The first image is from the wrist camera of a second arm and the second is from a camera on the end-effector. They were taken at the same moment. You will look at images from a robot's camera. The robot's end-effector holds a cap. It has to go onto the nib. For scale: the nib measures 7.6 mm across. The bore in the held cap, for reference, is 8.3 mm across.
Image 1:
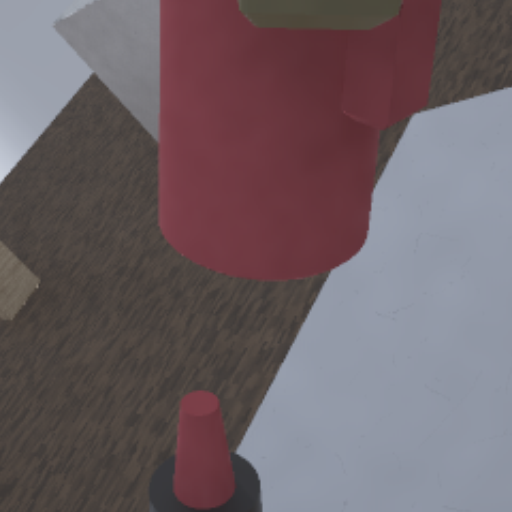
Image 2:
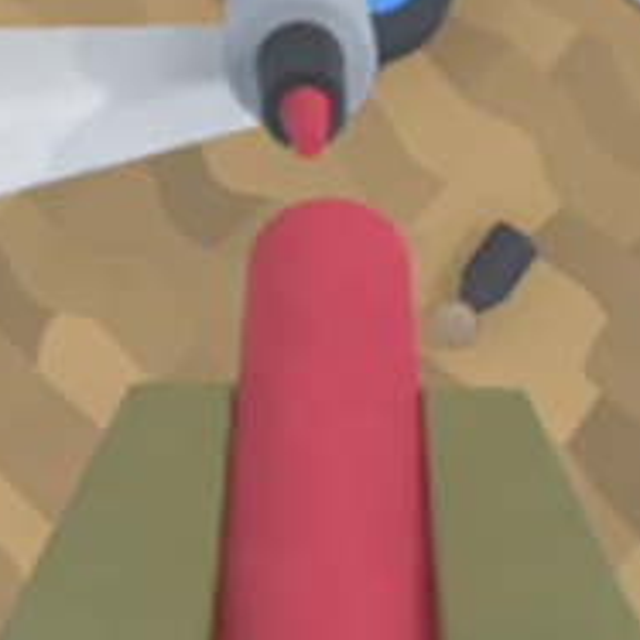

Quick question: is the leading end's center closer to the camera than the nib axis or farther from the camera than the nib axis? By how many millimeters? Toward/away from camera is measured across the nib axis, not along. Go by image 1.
1.0 mm farther

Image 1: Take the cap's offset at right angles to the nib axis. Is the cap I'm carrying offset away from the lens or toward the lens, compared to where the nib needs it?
It's offset away from the lens.
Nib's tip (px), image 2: (308, 145)
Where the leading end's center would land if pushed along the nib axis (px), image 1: (266, 390)
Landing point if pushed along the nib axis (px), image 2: (320, 193)
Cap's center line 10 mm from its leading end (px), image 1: (273, 54)
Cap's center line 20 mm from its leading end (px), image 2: (326, 459)
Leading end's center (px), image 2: (328, 268)

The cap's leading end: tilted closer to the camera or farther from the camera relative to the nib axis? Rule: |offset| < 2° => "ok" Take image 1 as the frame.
Farther

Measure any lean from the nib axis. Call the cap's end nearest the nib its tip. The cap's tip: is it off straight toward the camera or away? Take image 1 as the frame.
Away, by 3.4°.
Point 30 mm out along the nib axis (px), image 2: (330, 366)
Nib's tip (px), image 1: (199, 403)
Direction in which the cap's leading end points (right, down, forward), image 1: [-0.02, 0.90, 0.44]

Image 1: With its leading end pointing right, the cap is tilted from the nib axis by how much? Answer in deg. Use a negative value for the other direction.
-4.0
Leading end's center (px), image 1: (262, 223)
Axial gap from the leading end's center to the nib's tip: 11.2 mm
